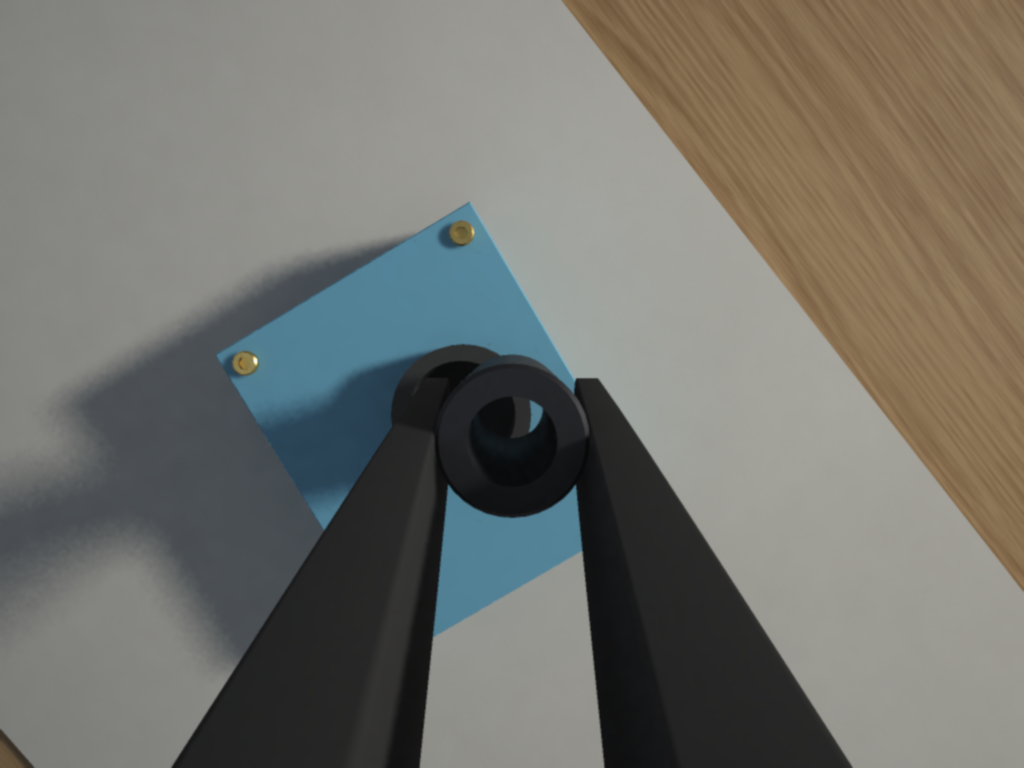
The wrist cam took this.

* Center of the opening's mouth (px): (461, 415)
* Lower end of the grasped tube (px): (512, 407)
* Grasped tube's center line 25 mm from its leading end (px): (512, 420)
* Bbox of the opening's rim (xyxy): [407, 361, 515, 468]
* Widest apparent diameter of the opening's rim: 109 px
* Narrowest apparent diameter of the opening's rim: 107 px
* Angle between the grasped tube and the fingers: 24°
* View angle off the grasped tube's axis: 5°
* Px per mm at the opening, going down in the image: 4.5
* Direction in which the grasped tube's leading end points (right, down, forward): [0.00, -0.06, 1.00]
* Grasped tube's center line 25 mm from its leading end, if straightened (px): (512, 420)
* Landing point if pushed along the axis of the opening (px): (512, 402)
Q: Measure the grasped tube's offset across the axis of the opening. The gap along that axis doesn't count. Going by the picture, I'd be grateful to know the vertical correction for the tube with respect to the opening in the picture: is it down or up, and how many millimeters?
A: Down, 3 mm
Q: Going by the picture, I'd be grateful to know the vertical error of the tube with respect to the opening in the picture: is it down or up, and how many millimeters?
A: Up, 3 mm
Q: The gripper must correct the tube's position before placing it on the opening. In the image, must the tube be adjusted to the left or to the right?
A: To the left
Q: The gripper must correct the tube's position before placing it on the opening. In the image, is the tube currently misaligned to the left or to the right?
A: To the right
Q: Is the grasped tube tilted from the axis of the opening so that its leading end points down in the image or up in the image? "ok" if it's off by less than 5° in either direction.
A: ok
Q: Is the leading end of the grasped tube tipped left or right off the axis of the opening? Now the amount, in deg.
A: 0°
